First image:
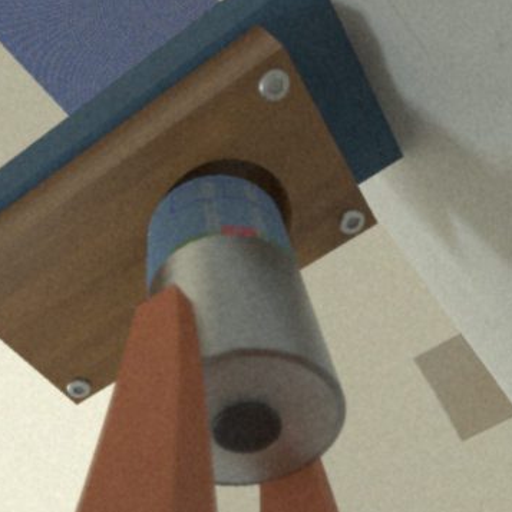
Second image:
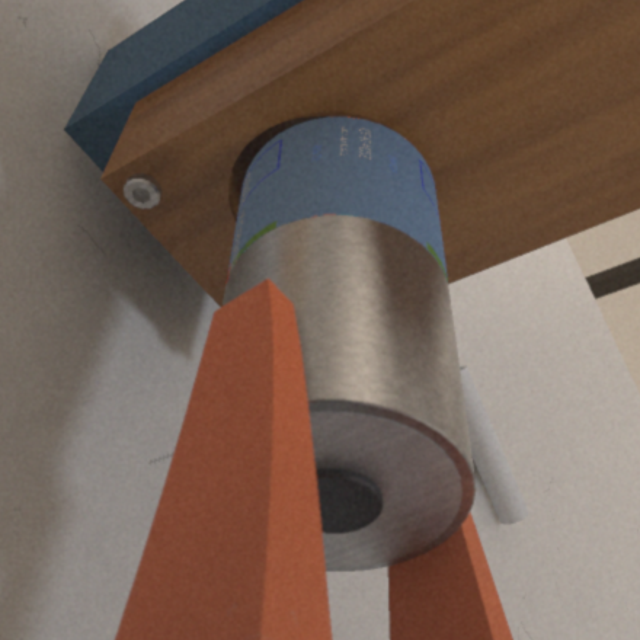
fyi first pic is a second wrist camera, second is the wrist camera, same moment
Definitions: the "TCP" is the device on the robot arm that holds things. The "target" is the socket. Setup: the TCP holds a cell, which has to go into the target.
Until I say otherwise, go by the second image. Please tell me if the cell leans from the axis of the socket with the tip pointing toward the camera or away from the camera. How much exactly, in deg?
away, 3 deg
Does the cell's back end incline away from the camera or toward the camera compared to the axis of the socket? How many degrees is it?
toward, 3 deg
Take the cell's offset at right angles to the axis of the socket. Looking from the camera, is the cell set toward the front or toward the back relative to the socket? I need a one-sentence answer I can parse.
It is set toward the front.
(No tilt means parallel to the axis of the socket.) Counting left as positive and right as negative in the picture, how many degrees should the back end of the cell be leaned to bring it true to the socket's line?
3°
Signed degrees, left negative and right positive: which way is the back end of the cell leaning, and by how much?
+3°
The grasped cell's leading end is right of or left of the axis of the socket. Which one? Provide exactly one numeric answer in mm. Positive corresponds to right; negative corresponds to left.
2.7
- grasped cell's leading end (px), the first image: (215, 237)
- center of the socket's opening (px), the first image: (225, 224)
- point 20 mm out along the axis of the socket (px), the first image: (239, 265)
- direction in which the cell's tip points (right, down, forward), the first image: [-0.06, -0.61, 0.79]
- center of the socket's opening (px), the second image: (323, 201)
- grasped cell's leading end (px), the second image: (338, 203)
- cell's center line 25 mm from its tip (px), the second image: (336, 298)
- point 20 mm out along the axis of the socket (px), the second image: (312, 276)
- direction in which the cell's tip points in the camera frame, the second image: [0.04, -0.67, 0.74]
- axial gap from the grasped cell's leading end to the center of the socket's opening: 3.0 mm
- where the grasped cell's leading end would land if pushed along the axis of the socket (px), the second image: (339, 192)
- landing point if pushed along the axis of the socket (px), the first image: (213, 232)
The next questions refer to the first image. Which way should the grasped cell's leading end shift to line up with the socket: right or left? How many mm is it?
right, 3.3 mm
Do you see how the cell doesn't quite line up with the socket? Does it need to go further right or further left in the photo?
It needs to go further right.
